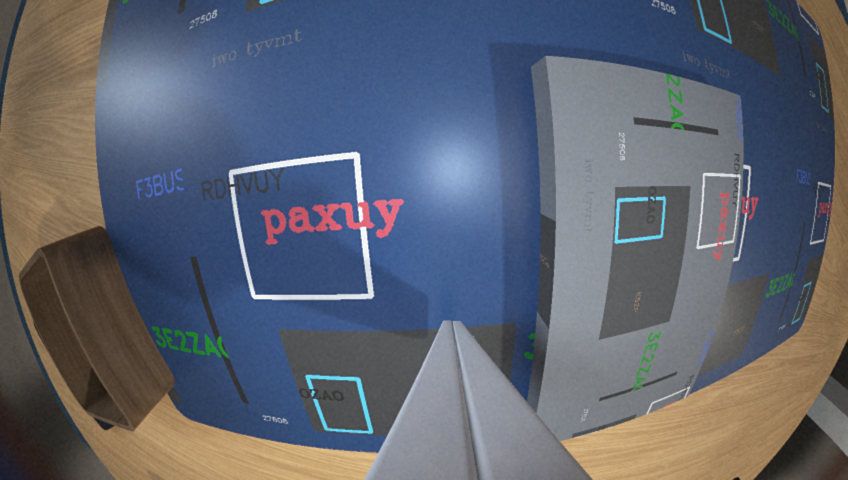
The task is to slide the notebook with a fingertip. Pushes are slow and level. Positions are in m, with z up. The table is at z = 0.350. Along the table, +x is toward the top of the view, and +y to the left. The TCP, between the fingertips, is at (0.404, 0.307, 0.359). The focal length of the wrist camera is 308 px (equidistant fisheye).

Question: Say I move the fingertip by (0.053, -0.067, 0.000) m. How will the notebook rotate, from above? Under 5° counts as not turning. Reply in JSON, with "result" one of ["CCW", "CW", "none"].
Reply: {"result": "CW"}

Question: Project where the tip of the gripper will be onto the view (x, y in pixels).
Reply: (647, 189)

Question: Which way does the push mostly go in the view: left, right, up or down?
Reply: right

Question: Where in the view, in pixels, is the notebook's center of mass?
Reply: (653, 279)
